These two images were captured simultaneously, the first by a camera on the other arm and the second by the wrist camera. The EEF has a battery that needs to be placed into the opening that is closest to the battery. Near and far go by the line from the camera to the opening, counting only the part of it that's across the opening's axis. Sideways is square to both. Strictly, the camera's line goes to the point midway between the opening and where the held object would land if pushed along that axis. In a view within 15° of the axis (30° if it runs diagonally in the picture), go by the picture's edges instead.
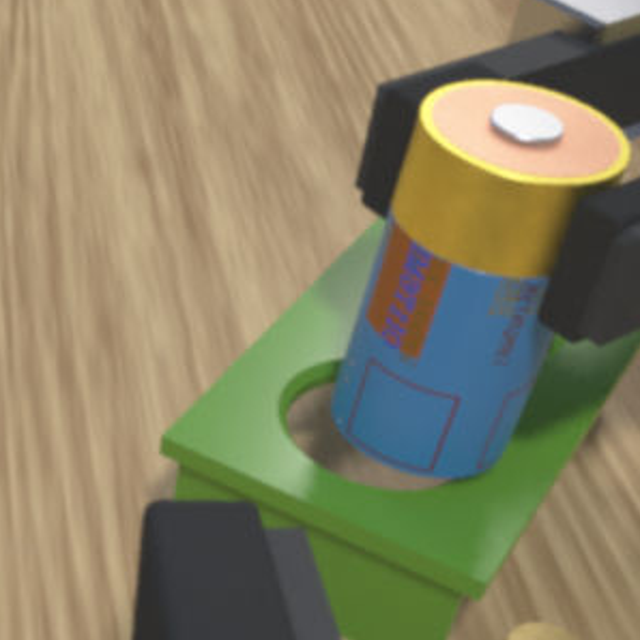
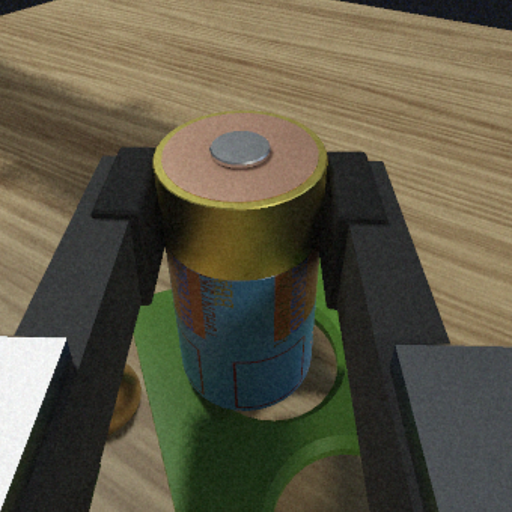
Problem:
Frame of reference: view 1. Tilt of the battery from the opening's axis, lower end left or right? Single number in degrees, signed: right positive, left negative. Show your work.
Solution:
Lower end at (417, 420)
50 mm back along its center line: (502, 189)
If it were straight, that would be at (489, 187)
The difference has a component of 13.9 px right
At about 6.34 px/mm, that's 13.9 / 6.34 = 2.2 mm
Its back end leans asin(2.2 / 50) = 3° that way, so its lower end points left
Final answer: -3
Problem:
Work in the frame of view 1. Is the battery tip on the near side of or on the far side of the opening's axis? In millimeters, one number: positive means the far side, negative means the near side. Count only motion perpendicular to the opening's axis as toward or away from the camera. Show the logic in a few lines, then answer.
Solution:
View 1: lower end at (417, 420), opening at (382, 420)
View 2: lower end at (246, 348), opening at (270, 349)
Let g be the gap along the axis, d the offset away from view 1's camera, and s the offset to the right in view 1
s ≈ 6.3 mm
In view 1 it looks 1.5 mm out along the axis: 0.8 g + 0.61 d - 0.01 s = 1.5
In view 2 it looks -0.2 mm out along the axis: 0.6 g - 0.62 d - 0.51 s = -0.2
Solving: g = 3.3 mm, d = -1.7 mm
Final answer: -1.7
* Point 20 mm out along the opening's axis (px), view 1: (406, 336)
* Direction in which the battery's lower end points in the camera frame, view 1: [-0.07, 0.73, 0.68]
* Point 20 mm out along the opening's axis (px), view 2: (272, 296)
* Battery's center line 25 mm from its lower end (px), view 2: (244, 281)
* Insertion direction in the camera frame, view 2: [-0.02, 0.85, 0.53]
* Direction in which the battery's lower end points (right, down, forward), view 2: [0.01, 0.83, 0.56]
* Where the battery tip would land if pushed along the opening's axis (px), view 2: (246, 356)
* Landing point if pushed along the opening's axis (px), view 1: (413, 434)
